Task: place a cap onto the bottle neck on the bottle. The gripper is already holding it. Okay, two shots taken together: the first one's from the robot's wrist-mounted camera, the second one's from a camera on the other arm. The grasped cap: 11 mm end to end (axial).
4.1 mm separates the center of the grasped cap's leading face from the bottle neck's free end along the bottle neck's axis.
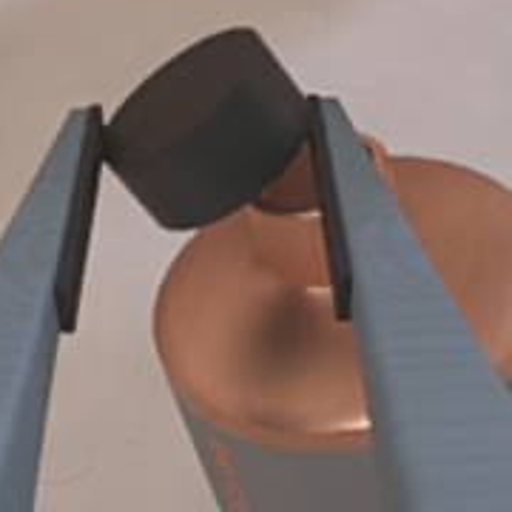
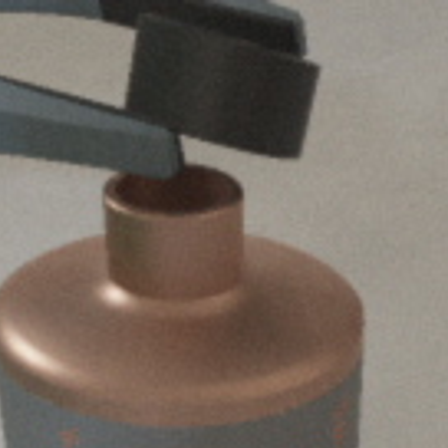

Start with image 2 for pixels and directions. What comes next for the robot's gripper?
Swing the cap's tail end 13.5° left and 14.4° toward the camera, pivoting on its leading end. Shift the cap 0.55 cm left and 0.75 cm toward the camera. Then push it straight on.
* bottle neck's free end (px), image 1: (313, 168)
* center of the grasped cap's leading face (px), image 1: (232, 160)
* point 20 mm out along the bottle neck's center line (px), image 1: (273, 27)
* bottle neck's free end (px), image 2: (173, 188)
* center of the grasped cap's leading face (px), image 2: (213, 134)
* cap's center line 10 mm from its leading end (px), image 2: (229, 51)
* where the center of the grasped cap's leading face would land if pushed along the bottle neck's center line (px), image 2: (213, 166)
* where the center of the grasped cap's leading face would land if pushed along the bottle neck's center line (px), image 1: (241, 187)
